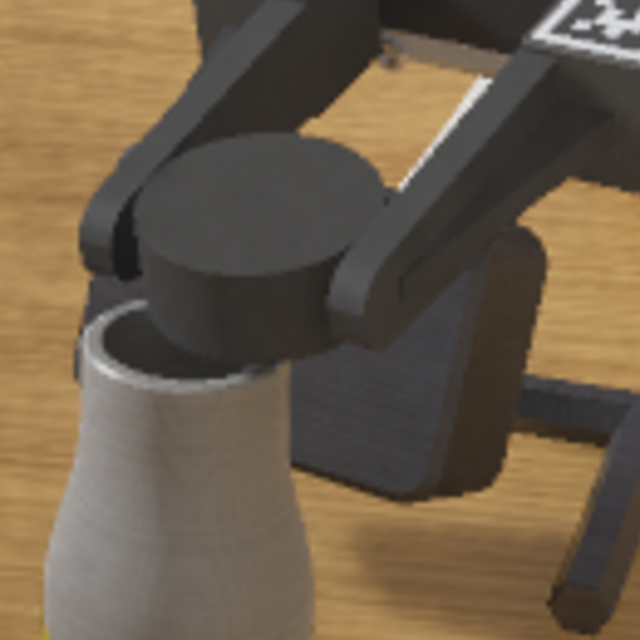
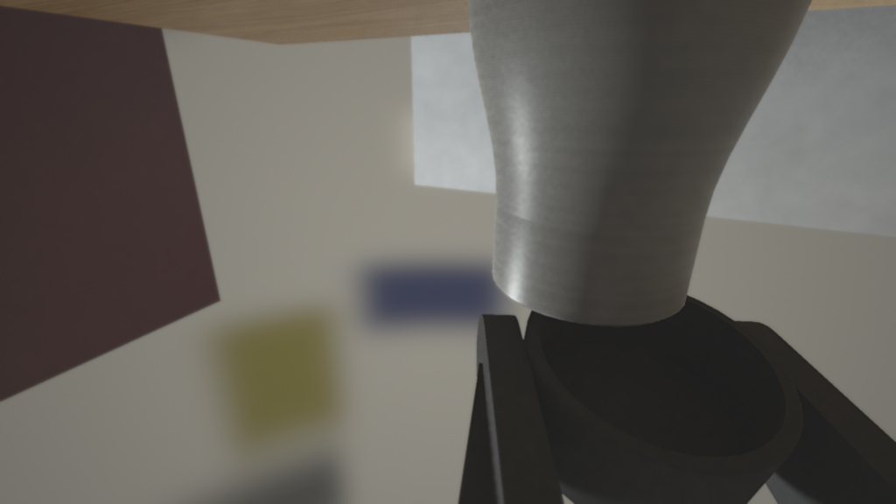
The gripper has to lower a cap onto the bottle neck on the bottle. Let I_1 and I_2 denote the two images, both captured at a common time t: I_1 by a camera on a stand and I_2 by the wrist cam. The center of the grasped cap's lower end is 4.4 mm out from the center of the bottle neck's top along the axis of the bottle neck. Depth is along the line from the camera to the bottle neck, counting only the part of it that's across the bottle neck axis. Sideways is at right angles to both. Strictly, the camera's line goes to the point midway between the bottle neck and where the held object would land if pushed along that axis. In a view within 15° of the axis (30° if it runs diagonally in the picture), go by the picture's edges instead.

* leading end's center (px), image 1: [270, 290]
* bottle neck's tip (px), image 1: [185, 341]
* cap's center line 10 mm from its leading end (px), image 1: [261, 222]
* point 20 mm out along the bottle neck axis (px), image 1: [190, 188]
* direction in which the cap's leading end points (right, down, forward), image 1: [0.17, 0.86, 0.49]
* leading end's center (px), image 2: [651, 349]
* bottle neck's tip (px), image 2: [582, 281]
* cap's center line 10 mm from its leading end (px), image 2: [628, 403]
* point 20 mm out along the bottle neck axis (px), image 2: [566, 398]
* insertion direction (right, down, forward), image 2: [0.01, -0.93, -0.36]
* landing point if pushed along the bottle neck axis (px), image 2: [658, 317]
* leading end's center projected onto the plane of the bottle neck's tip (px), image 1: [268, 323]
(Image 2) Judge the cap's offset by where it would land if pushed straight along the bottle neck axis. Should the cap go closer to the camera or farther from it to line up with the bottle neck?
Farther
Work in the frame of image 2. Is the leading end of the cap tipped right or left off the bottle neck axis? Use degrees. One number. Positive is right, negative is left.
+7
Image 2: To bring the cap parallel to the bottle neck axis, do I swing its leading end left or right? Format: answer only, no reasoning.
left
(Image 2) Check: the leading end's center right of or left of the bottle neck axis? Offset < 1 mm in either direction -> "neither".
right
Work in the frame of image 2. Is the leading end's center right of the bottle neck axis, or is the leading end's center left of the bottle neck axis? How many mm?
right, 9.3 mm
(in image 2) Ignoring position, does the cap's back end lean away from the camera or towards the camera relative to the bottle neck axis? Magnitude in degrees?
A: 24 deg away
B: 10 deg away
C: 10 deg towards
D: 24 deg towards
B
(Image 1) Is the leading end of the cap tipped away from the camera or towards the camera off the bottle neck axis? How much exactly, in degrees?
away, 9 deg
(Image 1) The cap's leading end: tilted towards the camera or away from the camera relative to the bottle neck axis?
away
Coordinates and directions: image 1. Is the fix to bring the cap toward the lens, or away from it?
Toward the lens, 5.6 mm.
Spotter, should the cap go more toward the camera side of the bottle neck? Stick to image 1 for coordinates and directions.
Yes
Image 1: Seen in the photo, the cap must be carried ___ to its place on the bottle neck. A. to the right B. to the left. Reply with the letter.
B
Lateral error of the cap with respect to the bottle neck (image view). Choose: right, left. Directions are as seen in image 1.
Right
